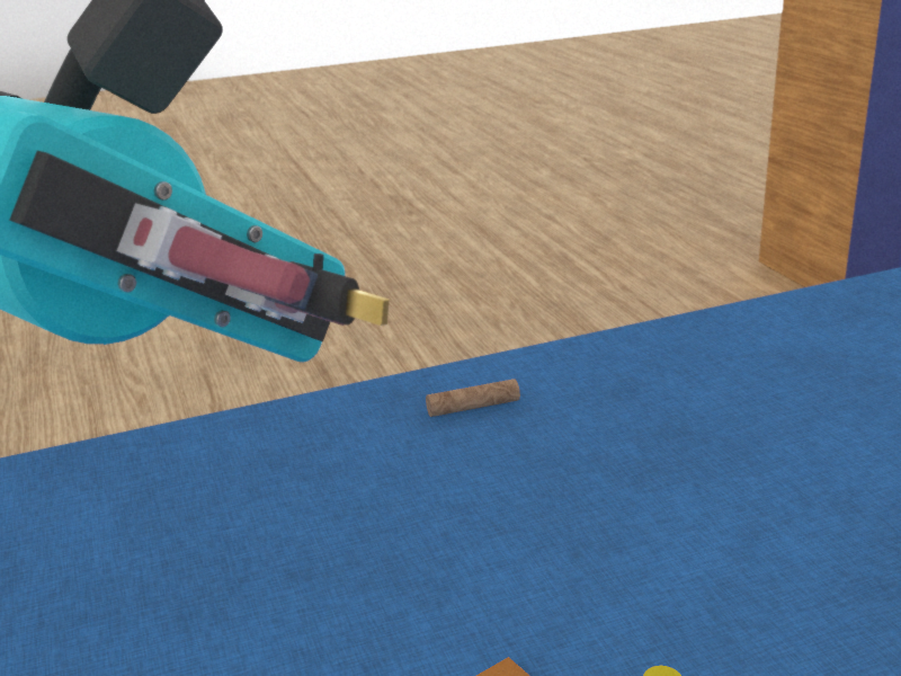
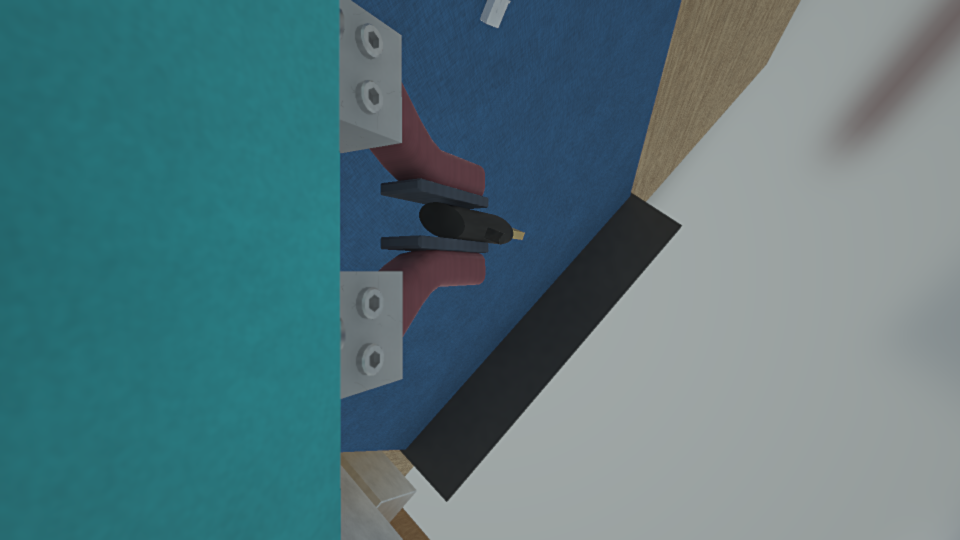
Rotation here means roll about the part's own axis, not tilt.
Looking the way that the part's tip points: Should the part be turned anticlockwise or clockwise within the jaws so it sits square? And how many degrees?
22° anticlockwise
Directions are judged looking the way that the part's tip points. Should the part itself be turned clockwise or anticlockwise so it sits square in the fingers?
anticlockwise
